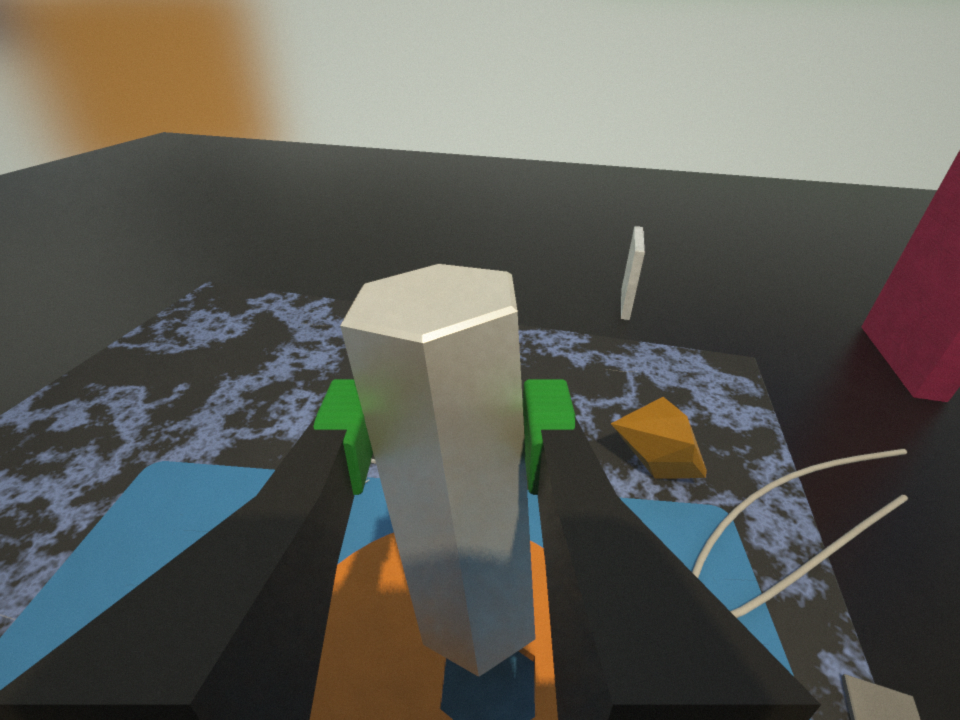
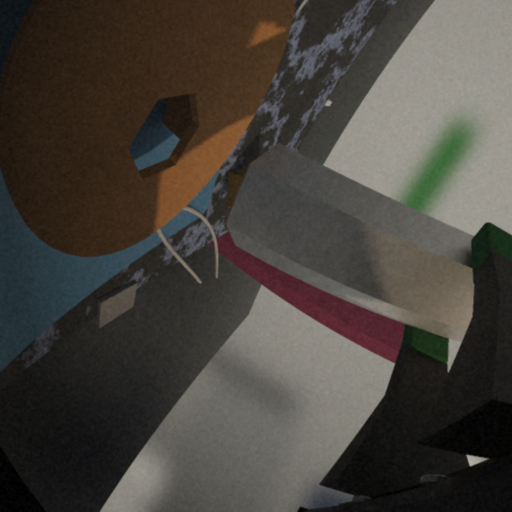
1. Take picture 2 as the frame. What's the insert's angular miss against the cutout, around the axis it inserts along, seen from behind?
4 degrees counterclockwise
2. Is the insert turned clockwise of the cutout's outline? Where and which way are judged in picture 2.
No.
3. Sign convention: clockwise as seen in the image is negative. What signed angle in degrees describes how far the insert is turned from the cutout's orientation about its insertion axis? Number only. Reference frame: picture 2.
4
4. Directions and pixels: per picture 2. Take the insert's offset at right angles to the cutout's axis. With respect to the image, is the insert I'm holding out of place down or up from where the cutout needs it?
up
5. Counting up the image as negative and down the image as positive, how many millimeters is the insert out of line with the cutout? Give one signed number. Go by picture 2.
-4.8 mm
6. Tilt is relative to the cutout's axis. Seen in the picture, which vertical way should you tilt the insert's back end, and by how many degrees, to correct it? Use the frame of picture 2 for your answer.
Down, 8°
